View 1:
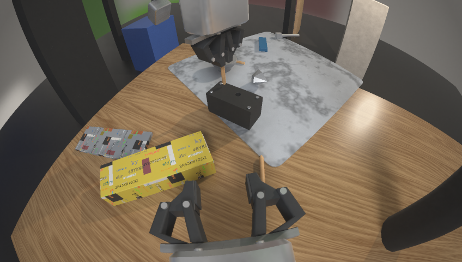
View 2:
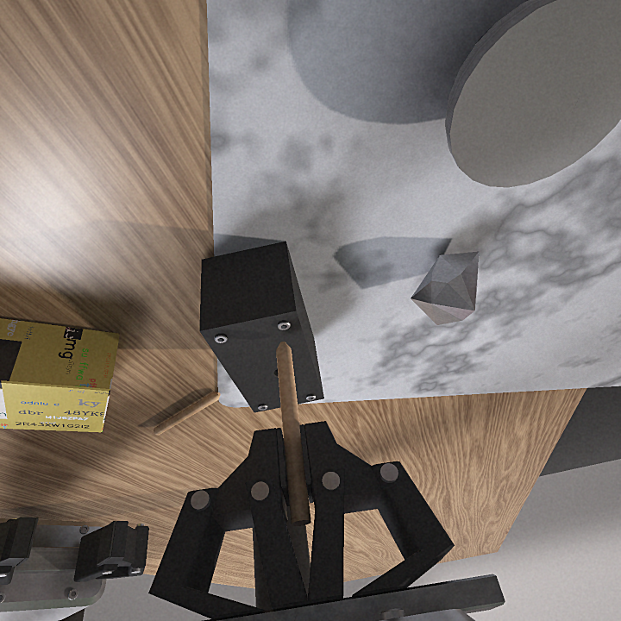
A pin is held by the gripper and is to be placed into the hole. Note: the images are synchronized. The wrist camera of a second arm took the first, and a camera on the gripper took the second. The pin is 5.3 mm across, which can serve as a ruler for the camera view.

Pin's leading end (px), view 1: (224,84)
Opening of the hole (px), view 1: (237,94)
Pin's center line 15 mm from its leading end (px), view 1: (223,75)
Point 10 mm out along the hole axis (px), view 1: (237,88)
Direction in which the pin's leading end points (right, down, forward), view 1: [0.07, 0.64, 0.76]
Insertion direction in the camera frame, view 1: [0.03, 0.63, 0.78]
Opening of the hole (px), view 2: (282,373)
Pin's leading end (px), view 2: (282,343)
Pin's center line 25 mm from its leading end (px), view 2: (289,406)
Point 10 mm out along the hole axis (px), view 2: (285,395)
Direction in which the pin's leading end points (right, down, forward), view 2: [-0.13, -0.76, 0.64]
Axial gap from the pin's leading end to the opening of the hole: 2.8 mm
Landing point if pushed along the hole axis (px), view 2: (282,336)
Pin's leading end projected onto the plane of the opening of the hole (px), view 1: (224,86)
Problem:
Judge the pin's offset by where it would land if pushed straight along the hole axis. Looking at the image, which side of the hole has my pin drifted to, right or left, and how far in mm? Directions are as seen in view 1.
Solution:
Left, 17.7 mm
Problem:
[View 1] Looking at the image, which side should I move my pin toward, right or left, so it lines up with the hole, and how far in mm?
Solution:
Right, 17.7 mm
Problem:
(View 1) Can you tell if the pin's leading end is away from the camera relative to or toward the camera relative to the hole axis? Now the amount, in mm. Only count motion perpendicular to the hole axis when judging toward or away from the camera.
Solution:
18.6 mm away
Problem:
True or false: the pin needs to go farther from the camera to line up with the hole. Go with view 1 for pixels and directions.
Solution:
False
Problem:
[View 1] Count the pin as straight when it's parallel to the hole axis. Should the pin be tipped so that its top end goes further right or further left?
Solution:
right
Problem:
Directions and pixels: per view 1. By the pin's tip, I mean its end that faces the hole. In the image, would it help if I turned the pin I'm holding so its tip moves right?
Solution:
No
